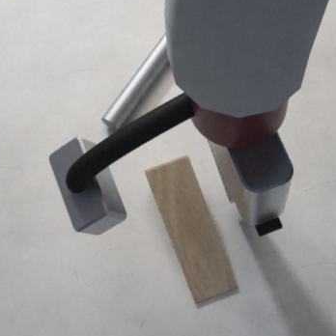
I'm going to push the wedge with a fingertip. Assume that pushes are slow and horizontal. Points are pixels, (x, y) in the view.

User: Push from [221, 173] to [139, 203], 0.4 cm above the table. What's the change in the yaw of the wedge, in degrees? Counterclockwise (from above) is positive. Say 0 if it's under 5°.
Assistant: 53

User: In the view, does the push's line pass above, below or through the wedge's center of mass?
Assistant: Above it

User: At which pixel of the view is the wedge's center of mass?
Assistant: [185, 215]
